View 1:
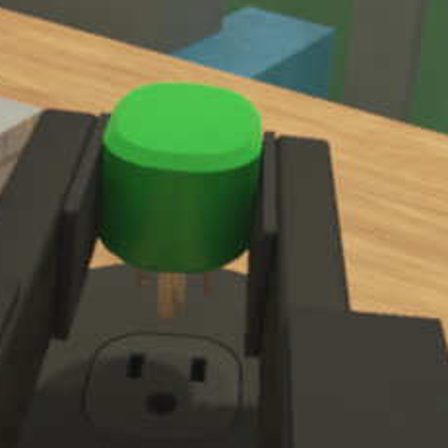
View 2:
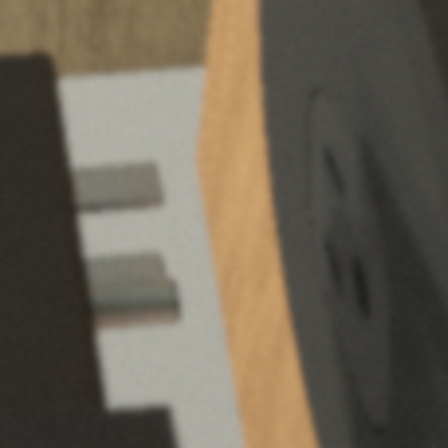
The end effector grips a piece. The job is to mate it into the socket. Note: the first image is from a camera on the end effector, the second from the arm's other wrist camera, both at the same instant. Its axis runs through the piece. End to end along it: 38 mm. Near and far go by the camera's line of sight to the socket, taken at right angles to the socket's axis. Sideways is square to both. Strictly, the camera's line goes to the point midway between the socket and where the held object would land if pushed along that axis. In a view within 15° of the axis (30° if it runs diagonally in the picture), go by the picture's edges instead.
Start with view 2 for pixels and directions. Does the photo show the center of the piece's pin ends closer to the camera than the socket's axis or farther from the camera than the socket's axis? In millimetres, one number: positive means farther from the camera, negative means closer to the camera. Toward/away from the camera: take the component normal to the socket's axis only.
0.3
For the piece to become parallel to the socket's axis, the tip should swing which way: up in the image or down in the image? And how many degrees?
0°
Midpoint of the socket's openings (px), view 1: (164, 383)
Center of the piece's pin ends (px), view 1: (172, 296)
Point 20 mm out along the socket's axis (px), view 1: (172, 296)
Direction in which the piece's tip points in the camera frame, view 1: [-0.12, 0.94, 0.31]
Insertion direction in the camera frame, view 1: [-0.13, 0.94, 0.30]
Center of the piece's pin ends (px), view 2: (169, 261)
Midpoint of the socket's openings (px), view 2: (345, 250)
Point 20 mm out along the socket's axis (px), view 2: (166, 263)
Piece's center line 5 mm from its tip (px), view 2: (125, 264)
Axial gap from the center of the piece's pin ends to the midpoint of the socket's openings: 19.6 mm
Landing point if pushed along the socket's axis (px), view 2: (344, 247)
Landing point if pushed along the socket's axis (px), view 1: (164, 382)
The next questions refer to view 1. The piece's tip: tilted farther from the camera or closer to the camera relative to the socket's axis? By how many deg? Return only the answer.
0°
